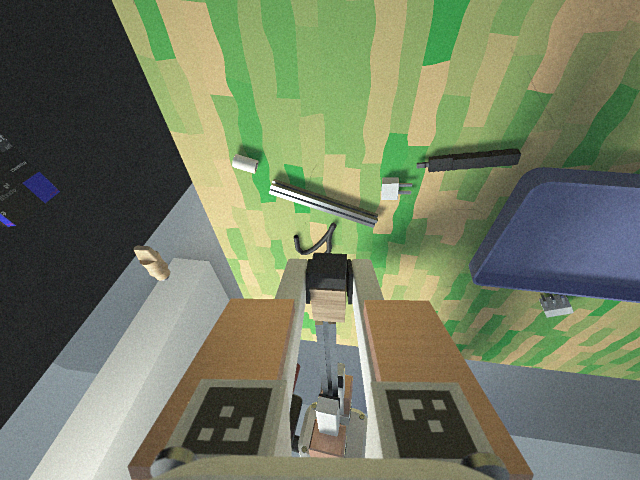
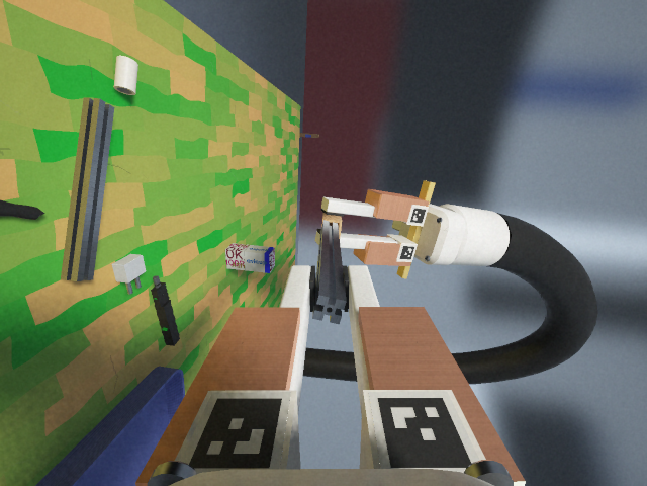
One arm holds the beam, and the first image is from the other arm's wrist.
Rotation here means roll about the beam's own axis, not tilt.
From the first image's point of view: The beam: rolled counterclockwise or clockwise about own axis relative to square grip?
Counterclockwise

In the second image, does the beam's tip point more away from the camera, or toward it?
Away

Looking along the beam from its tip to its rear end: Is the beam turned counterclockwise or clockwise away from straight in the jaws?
Counterclockwise

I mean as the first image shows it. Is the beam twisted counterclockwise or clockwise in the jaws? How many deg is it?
Counterclockwise, 15 deg

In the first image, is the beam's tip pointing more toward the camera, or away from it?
Toward

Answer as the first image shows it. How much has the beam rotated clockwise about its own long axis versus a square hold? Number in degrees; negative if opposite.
-15
